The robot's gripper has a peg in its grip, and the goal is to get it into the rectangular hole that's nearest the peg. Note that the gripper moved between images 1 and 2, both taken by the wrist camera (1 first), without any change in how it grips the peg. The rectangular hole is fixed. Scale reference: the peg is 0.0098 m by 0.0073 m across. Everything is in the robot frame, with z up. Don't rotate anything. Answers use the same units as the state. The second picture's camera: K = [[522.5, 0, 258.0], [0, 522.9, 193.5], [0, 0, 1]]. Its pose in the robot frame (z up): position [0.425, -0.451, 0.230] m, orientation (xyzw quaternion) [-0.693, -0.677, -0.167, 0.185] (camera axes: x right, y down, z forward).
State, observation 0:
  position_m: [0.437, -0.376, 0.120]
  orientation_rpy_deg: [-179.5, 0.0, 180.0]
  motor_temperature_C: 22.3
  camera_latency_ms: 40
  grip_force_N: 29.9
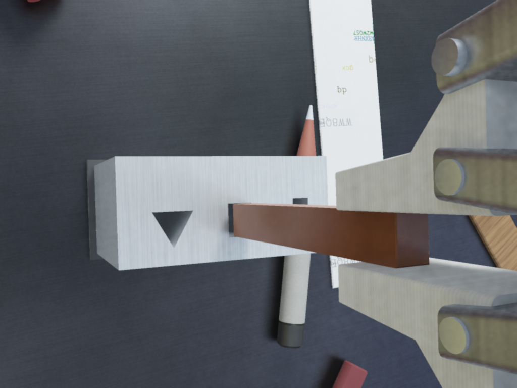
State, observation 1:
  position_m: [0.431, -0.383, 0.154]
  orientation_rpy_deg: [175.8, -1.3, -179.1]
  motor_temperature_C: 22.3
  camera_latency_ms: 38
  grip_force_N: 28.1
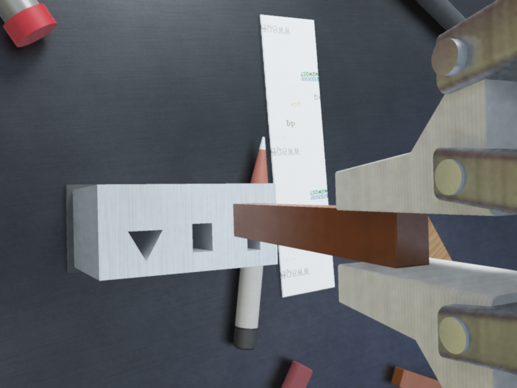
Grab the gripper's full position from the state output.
[0.431, -0.383, 0.154]
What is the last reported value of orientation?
[175.8, -1.3, -179.1]
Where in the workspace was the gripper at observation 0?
[0.437, -0.376, 0.120]
